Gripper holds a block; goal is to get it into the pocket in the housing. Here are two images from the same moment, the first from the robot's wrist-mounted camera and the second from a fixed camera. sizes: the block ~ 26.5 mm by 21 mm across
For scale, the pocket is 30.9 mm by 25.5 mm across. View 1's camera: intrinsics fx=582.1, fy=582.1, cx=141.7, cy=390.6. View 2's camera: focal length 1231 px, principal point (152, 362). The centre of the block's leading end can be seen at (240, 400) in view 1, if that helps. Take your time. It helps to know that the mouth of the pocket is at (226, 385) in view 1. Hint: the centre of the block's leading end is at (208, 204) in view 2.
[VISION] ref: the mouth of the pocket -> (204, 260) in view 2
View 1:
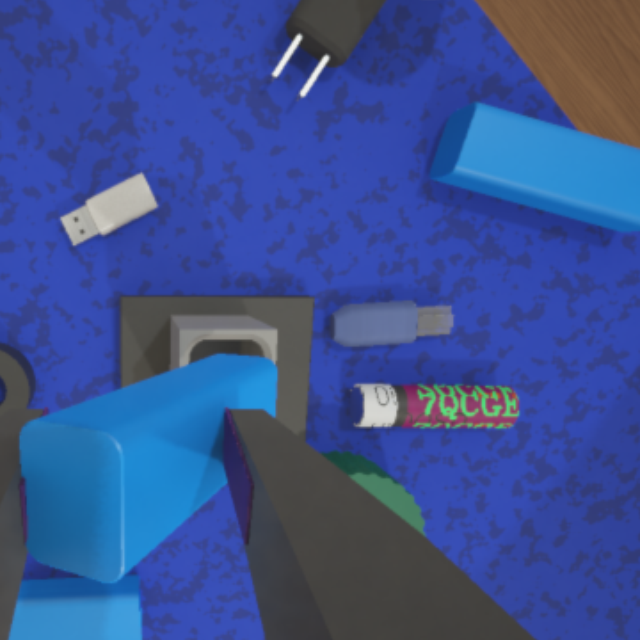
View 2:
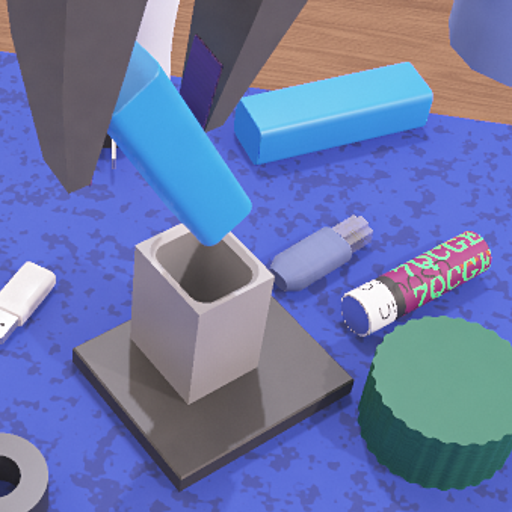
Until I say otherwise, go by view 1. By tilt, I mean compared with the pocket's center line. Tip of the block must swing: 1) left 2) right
1
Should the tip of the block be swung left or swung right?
It should be swung left.
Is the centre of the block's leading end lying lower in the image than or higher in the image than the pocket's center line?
Higher
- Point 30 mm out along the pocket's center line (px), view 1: (242, 407)
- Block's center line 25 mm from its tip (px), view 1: (207, 419)
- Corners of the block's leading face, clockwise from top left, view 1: (208, 352), (278, 358), (273, 448), (206, 438)
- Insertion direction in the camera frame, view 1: [-0.01, -0.22, 0.98]
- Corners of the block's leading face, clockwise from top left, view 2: (162, 202), (208, 159), (257, 207), (209, 251)
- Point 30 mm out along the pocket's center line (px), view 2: (212, 198)
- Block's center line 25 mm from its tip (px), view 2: (183, 169)
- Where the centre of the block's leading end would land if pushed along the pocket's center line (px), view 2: (202, 258)
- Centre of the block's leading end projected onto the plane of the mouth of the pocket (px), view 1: (227, 382)
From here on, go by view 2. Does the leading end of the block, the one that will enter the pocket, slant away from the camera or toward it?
away
